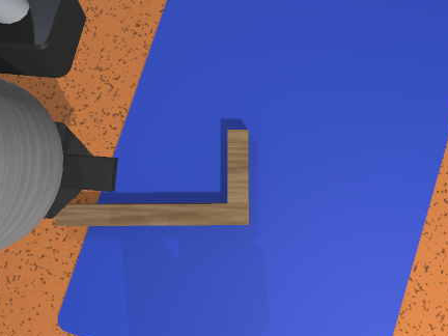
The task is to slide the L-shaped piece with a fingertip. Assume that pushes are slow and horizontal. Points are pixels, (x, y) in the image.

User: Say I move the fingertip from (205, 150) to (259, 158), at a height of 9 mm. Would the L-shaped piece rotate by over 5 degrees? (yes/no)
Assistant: yes
